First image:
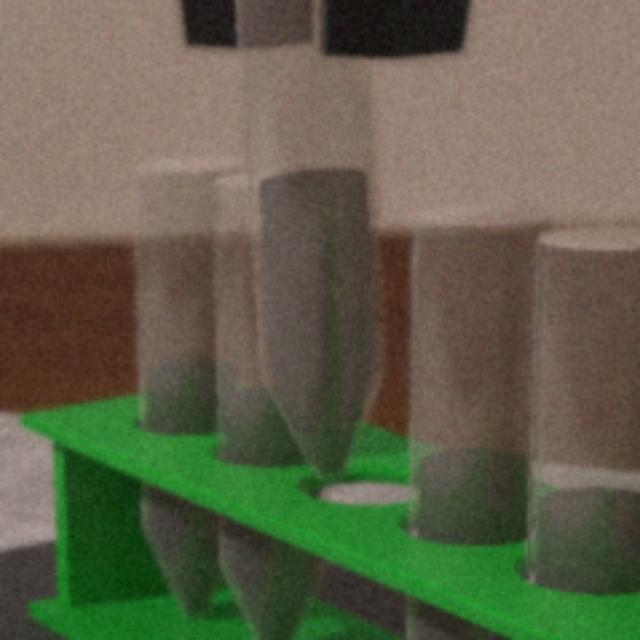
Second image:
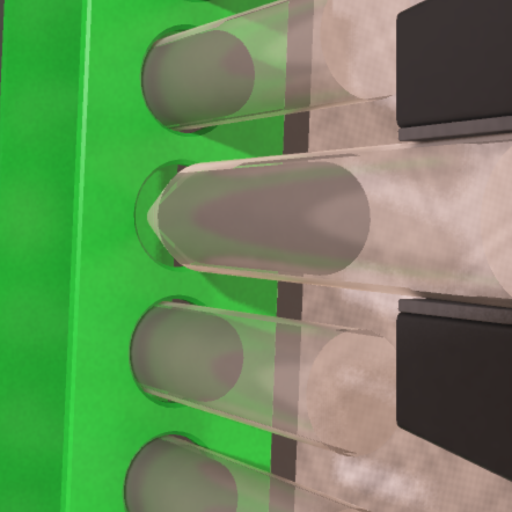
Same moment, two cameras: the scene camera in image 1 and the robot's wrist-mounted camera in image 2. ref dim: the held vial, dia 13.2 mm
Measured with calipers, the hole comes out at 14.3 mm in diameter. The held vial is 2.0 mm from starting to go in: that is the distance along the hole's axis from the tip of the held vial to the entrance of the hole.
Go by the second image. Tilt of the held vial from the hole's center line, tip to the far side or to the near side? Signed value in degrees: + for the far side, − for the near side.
4.7
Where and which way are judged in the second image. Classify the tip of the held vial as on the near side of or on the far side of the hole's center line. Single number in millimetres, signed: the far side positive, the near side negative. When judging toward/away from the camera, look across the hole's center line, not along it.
-5
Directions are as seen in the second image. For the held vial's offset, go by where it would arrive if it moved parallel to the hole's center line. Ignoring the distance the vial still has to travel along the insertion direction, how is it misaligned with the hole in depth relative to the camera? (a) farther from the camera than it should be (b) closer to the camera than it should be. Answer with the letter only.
b
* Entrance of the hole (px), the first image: (367, 484)
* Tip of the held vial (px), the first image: (330, 475)
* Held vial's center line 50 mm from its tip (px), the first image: (302, 5)
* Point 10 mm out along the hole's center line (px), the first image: (368, 396)
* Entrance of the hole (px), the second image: (183, 215)
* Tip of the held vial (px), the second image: (158, 216)
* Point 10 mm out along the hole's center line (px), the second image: (230, 215)
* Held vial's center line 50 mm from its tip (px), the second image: (468, 219)
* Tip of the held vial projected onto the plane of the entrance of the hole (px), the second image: (149, 216)
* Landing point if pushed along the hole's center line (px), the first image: (330, 493)
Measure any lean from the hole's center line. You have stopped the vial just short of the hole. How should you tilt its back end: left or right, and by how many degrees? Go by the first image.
Right, 3.4°
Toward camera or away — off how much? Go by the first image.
3 mm toward the camera.
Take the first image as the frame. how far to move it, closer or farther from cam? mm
farther, 3 mm
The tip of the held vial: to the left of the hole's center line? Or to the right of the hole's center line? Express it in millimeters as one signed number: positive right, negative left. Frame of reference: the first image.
-4
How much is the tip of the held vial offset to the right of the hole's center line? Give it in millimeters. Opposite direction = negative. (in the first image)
-4
